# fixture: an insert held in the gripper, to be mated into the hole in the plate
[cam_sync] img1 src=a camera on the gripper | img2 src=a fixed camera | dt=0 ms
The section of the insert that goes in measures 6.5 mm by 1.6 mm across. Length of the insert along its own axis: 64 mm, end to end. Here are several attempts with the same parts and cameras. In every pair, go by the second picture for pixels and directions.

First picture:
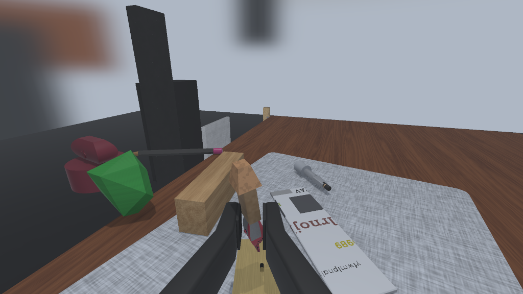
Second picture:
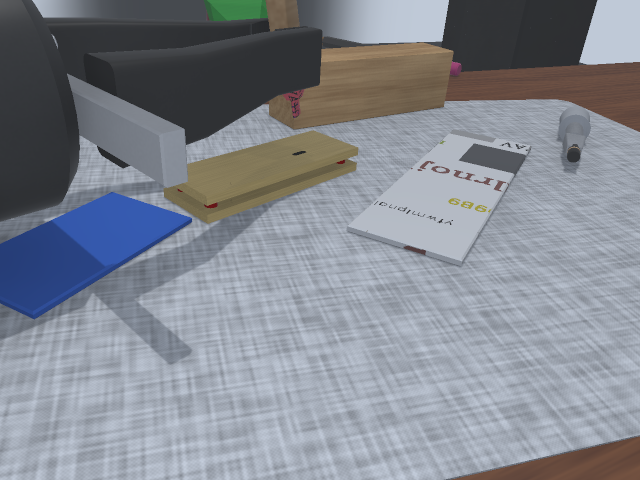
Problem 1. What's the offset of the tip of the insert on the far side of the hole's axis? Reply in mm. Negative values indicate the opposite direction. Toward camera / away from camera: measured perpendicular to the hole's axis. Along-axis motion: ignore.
3

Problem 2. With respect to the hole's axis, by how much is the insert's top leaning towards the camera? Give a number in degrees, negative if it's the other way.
0

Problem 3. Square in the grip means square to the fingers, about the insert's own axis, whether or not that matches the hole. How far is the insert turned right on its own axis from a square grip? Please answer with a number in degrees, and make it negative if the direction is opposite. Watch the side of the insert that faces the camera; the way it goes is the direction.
27

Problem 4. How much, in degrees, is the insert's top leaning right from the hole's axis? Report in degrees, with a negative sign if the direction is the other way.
-10

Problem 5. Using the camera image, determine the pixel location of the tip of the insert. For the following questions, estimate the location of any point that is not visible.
(296, 115)

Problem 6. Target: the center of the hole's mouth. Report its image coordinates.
(299, 153)

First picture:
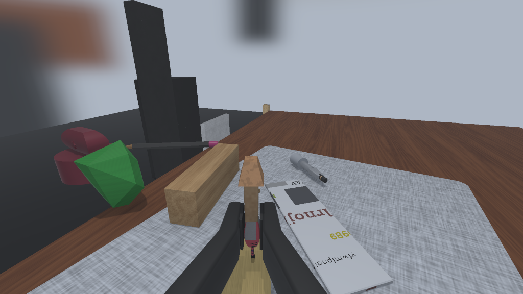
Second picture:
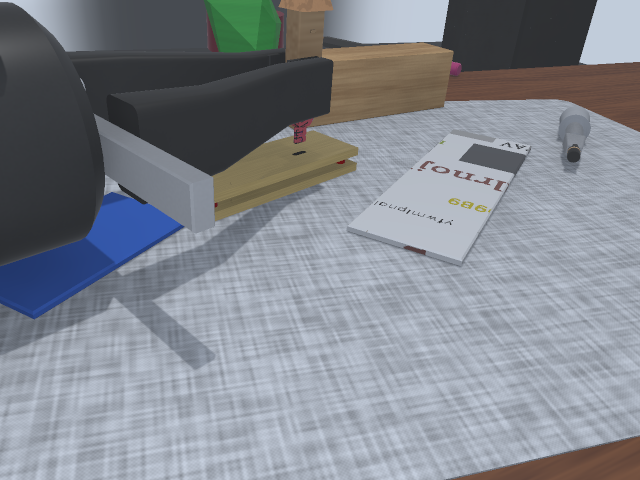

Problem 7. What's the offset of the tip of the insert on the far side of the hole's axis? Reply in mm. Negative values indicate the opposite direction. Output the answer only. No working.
0

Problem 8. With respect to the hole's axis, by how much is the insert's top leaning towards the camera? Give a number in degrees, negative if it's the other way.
0

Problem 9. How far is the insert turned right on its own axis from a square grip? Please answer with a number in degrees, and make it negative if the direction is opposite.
0

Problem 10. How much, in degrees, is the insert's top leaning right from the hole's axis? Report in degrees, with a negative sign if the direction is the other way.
0

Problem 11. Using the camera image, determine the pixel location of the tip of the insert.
(299, 142)

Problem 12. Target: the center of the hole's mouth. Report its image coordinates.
(299, 153)

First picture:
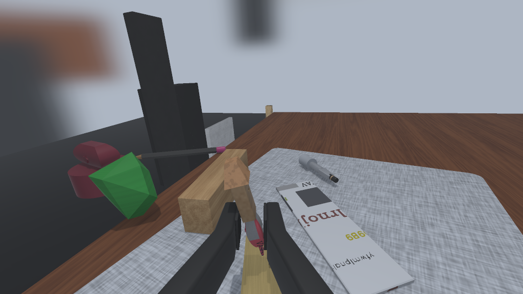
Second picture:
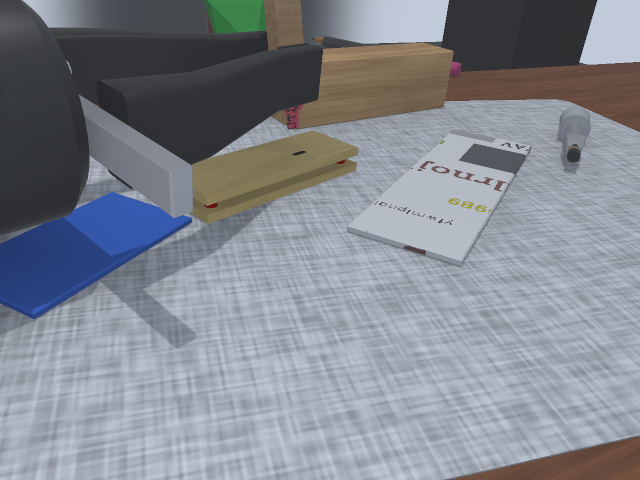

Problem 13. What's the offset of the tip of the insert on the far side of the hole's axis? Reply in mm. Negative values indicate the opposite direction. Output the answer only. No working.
4

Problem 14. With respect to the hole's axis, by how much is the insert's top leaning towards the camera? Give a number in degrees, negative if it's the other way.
-9

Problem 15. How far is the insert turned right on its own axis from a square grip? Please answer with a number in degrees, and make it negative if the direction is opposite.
0

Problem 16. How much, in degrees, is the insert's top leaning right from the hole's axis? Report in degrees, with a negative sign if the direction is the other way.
-8

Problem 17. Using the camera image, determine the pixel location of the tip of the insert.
(293, 128)

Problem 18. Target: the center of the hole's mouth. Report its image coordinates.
(299, 153)

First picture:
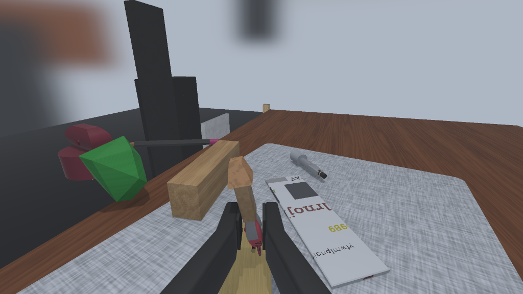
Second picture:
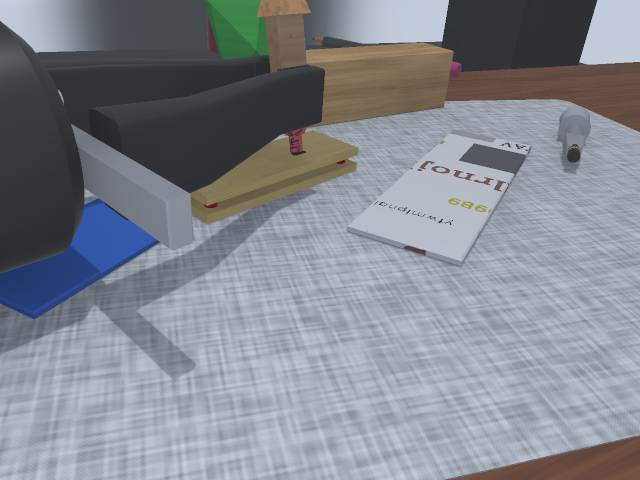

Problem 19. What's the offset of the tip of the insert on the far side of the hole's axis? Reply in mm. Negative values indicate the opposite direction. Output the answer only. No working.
-7

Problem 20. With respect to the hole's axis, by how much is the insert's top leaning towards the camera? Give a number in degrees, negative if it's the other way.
-8

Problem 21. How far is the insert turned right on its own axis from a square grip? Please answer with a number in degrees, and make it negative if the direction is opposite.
0

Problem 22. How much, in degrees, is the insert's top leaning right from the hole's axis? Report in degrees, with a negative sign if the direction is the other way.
-8

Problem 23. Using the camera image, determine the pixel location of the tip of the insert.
(296, 152)

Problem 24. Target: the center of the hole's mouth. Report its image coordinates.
(299, 153)
